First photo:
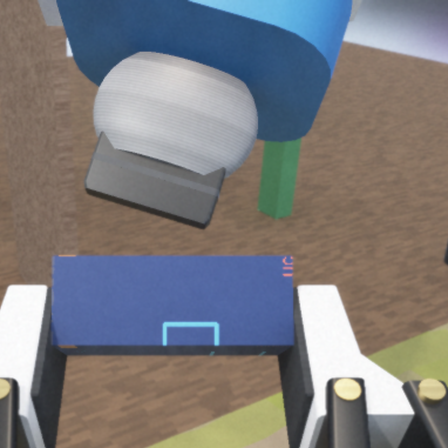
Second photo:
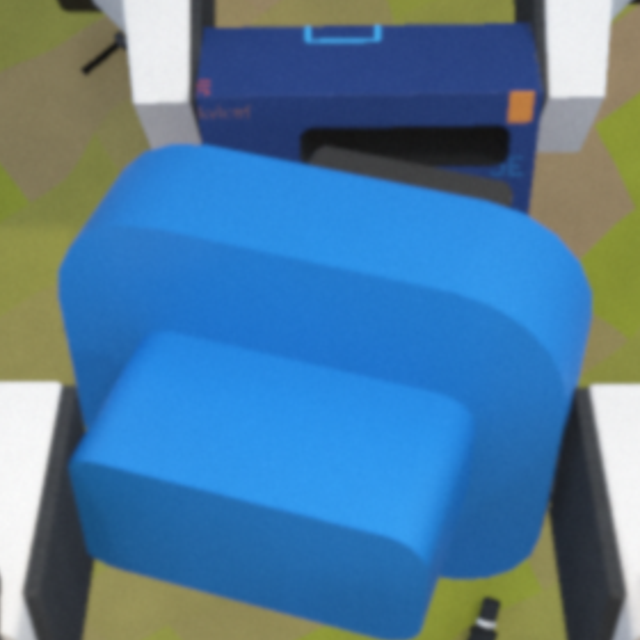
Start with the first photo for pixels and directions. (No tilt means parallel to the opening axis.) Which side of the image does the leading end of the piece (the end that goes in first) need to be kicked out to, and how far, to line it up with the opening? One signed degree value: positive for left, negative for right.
-18°
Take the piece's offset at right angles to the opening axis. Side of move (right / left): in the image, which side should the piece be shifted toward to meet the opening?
Right
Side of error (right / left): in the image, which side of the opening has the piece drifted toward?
Left
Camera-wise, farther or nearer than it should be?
Nearer
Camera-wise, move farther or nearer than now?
Farther
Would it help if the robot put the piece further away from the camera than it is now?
Yes
